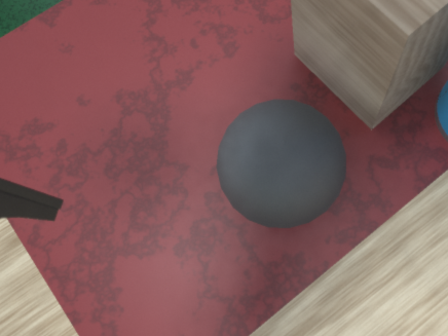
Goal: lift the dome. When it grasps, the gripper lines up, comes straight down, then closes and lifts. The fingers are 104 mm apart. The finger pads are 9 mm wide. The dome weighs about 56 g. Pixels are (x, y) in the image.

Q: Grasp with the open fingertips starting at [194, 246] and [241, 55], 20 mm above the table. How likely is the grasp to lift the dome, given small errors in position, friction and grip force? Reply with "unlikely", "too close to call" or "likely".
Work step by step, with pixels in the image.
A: Way in: clear.
The fingers overlap it by 4 mm from their tips.
They meet a corner or a slope.
That's too steep for friction to hold.
Answer: unlikely
